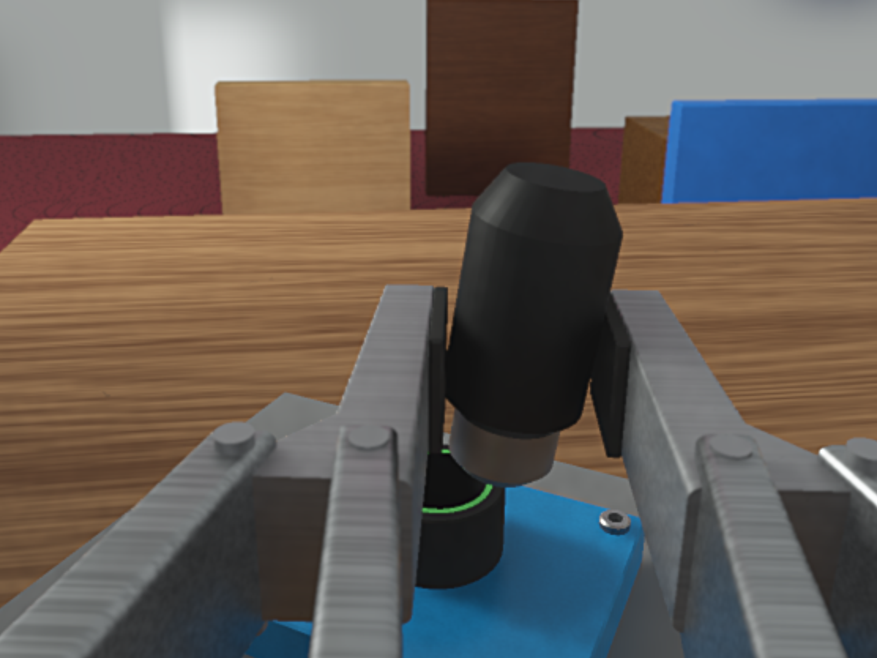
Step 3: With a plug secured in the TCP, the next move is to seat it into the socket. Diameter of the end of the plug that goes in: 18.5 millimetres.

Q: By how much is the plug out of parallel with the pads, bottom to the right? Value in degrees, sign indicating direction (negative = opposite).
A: -8

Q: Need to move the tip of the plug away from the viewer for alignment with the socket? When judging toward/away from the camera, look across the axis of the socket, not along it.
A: Yes

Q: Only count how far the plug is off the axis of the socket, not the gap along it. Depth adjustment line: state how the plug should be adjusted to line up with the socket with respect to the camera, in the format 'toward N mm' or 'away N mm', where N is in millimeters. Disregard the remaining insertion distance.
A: away 13.9 mm

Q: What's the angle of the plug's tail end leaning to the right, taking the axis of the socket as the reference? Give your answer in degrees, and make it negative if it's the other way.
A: 8

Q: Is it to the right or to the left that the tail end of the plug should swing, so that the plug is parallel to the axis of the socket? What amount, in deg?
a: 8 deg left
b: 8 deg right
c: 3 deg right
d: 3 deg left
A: a

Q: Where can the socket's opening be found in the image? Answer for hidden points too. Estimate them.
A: (438,479)

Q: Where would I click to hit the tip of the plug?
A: (498,465)

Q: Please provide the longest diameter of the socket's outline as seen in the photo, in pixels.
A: 97 px

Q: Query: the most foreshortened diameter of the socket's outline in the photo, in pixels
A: 57 px

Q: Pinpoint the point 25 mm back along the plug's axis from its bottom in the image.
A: (523,337)

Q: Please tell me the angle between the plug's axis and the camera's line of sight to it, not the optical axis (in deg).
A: 58 deg

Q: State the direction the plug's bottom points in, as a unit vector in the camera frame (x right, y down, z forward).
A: [-0.15, 0.94, 0.32]

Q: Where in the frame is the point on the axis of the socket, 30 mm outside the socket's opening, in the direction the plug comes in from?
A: (440,340)

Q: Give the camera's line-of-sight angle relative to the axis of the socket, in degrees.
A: 56 deg

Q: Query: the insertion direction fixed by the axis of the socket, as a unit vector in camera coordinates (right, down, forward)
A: [-0.02, 0.95, 0.32]

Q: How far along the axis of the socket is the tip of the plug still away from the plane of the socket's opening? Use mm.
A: 12.7 mm

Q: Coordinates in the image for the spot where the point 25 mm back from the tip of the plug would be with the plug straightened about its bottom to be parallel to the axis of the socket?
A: (502,335)

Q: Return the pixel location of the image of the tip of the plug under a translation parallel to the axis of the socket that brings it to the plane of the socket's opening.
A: (495,526)
